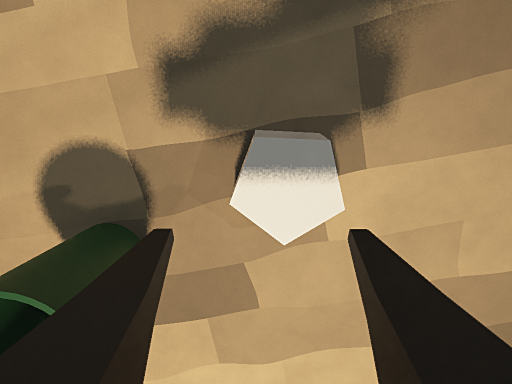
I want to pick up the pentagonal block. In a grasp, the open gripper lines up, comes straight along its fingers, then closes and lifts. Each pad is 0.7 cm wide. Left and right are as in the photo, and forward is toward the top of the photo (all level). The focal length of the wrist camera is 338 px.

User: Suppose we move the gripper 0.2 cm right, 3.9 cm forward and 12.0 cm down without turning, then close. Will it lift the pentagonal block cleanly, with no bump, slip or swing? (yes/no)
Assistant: no

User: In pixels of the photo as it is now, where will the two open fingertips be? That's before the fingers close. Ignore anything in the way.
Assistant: (213, 117) and (314, 117)

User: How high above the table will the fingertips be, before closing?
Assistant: -1.0 cm

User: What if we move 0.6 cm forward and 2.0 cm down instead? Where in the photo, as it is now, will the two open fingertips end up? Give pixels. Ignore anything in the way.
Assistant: (182, 203) and (339, 203)

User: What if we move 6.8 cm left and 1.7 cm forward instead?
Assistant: (3, 192) and (183, 192)

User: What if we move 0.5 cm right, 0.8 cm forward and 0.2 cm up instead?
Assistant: (181, 215) and (362, 216)

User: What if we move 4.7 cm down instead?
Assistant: (194, 199) and (327, 199)
